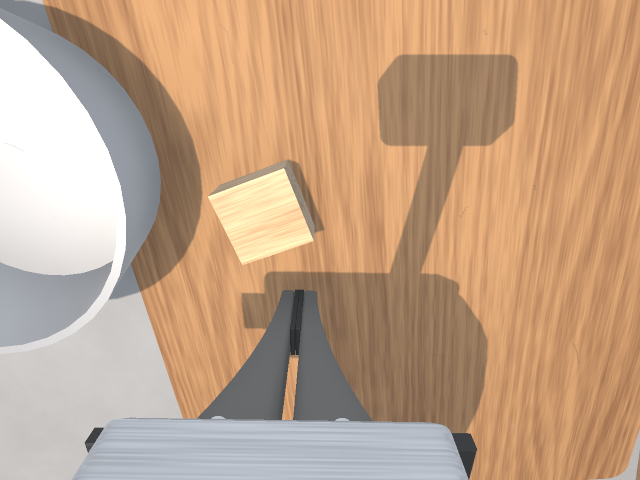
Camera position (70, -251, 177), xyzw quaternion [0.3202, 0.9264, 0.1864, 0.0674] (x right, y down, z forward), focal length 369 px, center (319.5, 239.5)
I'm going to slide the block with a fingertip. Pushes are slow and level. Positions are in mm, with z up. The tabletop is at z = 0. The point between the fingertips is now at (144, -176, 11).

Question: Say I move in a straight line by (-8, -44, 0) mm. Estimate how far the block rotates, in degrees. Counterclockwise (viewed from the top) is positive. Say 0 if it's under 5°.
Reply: -25

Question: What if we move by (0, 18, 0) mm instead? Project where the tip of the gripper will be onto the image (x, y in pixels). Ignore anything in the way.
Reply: (320, 323)

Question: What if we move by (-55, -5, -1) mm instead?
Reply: (379, 234)

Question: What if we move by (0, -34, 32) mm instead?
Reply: (242, 287)
